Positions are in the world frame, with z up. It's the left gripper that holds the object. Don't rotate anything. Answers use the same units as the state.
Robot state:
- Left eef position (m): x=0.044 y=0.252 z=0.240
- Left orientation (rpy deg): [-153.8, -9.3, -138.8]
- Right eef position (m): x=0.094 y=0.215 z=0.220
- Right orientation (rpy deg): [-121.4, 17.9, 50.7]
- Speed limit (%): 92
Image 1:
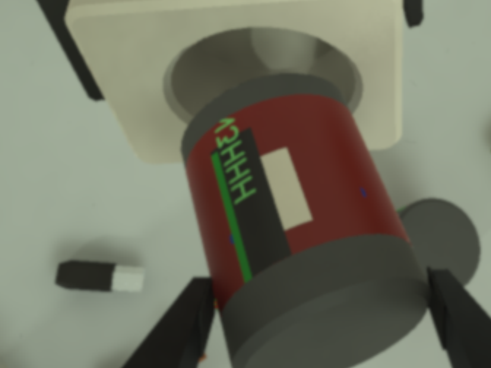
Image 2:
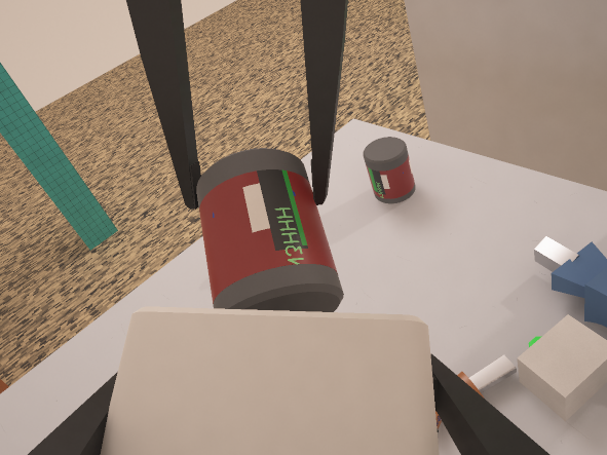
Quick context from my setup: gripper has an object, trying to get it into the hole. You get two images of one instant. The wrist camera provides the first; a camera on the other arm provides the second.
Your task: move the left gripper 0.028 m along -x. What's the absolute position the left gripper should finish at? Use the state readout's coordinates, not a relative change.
x=0.016 y=0.252 z=0.240
